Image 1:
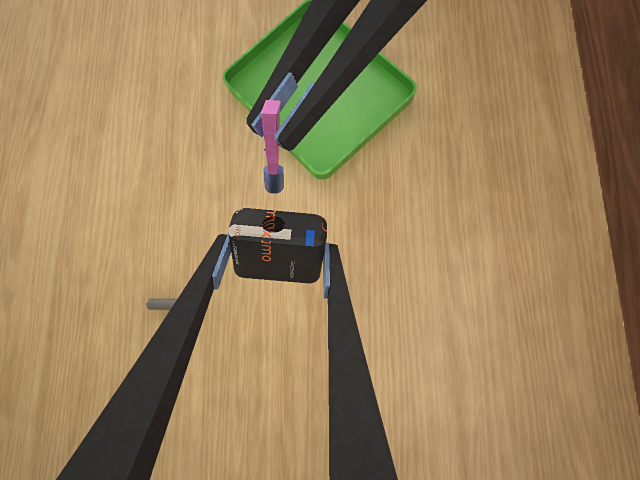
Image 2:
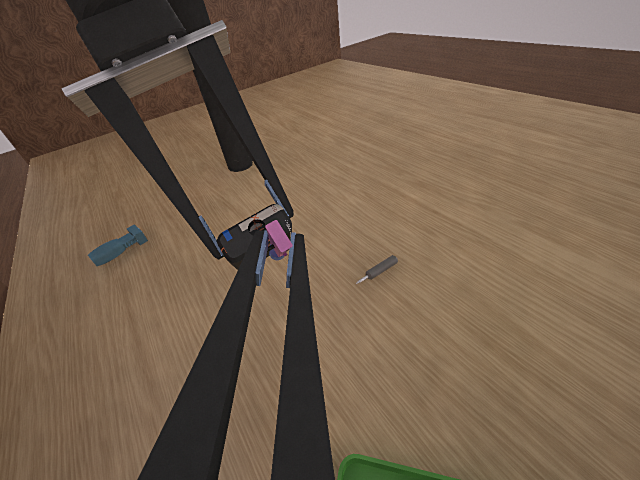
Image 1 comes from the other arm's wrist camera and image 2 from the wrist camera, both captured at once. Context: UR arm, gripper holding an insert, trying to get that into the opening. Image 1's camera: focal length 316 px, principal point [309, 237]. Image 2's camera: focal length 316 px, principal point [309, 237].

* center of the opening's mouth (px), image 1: [273, 224]
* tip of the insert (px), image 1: [274, 188]
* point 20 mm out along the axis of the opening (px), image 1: [273, 186]
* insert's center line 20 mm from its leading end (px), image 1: [272, 147]
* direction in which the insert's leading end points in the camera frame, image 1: [-0.04, 0.73, 0.68]
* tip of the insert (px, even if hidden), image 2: [277, 252]
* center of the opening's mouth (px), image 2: [257, 227]
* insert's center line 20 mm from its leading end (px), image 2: [278, 244]
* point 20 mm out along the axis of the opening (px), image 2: [252, 215]
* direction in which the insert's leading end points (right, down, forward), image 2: [-0.12, 0.24, 0.96]
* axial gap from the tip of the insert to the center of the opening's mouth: 4 mm
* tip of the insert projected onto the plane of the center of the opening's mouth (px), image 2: [277, 254]
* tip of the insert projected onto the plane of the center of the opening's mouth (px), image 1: [274, 195]

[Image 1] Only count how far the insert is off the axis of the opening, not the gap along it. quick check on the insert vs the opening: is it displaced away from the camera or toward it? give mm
away from the camera, 19 mm

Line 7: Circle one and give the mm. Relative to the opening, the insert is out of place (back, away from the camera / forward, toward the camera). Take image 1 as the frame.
Back, away from the camera, 19 mm

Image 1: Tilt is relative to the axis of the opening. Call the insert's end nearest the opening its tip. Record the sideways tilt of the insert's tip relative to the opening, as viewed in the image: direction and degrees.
Right, 2°

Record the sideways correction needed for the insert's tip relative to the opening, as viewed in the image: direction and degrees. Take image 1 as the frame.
Left, 2°

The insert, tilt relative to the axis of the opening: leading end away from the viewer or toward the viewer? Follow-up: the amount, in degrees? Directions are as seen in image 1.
4° toward
